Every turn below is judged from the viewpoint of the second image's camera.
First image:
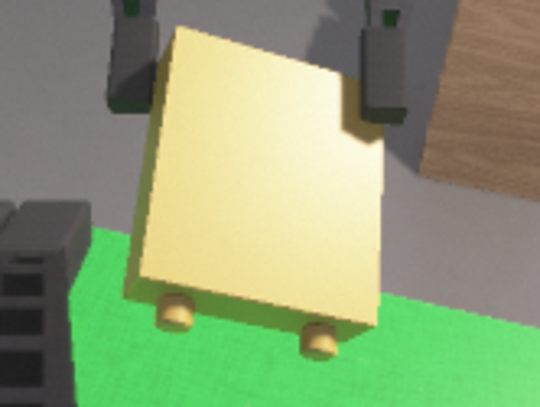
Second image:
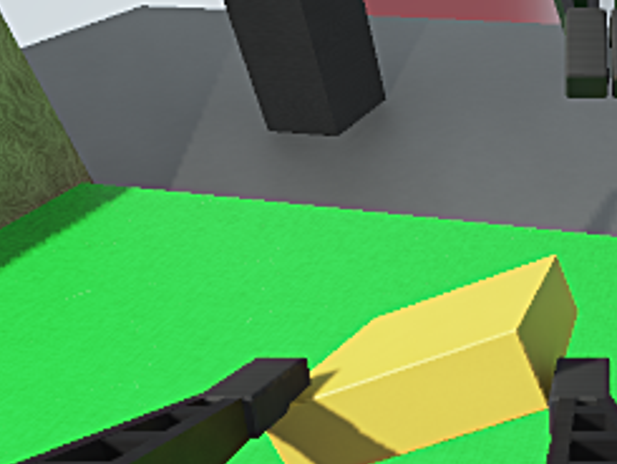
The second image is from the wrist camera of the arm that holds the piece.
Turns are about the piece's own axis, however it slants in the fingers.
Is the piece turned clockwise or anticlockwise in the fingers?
anticlockwise
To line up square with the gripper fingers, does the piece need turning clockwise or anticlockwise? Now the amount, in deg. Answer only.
clockwise, 20 degrees
